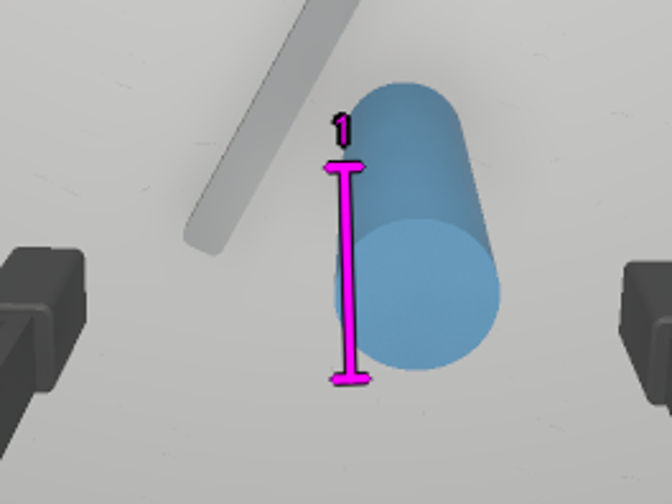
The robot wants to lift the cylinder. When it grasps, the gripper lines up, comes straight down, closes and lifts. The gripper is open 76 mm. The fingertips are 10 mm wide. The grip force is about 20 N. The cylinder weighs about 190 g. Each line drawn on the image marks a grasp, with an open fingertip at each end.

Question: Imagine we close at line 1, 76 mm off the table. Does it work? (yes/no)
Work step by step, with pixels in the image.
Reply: Open fingertips: (344, 167) and (350, 378)
Way in: clear.
The fingers overlap it by 39 mm from their tips.
They only catch its edge, so the first finger pushes it aside.
Answer: no
